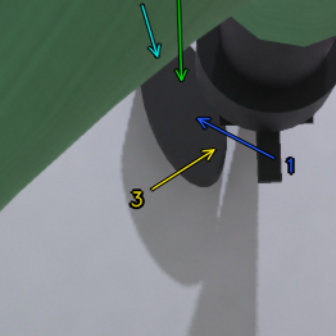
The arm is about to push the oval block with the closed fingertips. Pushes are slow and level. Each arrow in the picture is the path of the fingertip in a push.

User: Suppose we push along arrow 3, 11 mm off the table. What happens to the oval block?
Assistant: It slides, and turns counterclockwise by about 35° (seen from above).
